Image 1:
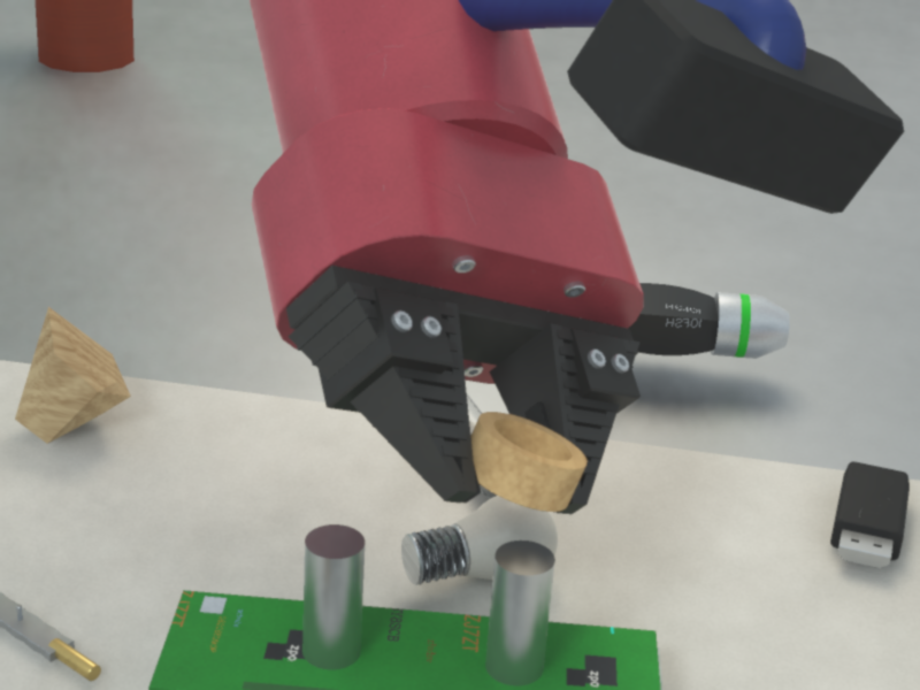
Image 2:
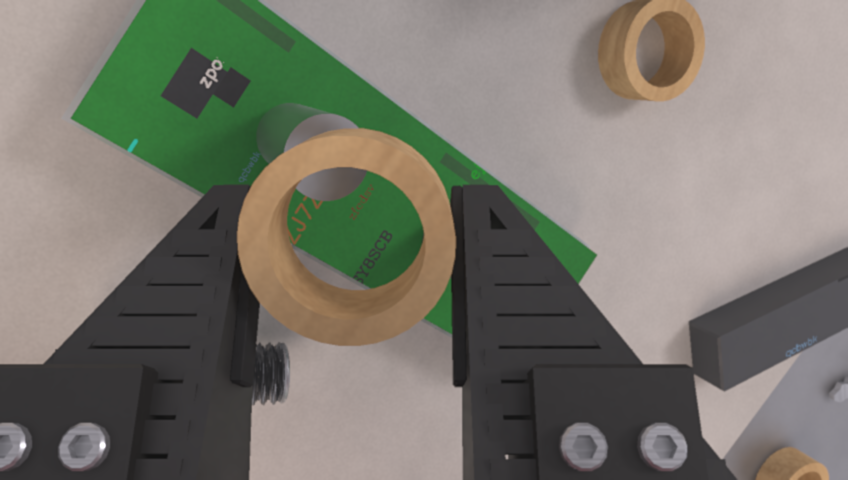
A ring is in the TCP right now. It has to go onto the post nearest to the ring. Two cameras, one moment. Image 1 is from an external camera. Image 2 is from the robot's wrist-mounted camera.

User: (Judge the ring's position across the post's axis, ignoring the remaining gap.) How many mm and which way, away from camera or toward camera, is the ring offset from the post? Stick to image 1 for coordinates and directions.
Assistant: 5.6 mm away from the camera.
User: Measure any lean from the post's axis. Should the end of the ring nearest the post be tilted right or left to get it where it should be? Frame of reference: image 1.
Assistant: right
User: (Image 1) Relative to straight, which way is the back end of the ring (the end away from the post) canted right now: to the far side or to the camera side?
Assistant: Far side
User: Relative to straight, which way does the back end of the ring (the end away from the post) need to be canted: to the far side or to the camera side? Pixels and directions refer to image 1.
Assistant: Camera side
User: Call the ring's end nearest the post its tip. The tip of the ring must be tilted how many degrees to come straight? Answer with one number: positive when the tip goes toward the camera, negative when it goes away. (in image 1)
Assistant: -12.9°
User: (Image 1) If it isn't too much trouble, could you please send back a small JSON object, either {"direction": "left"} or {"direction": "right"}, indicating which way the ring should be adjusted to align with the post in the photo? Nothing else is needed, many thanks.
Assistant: {"direction": "right"}
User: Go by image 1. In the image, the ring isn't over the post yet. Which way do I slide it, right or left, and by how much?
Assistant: Right, 4.1 mm
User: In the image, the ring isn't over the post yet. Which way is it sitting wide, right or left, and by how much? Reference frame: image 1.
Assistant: Left, 4.1 mm
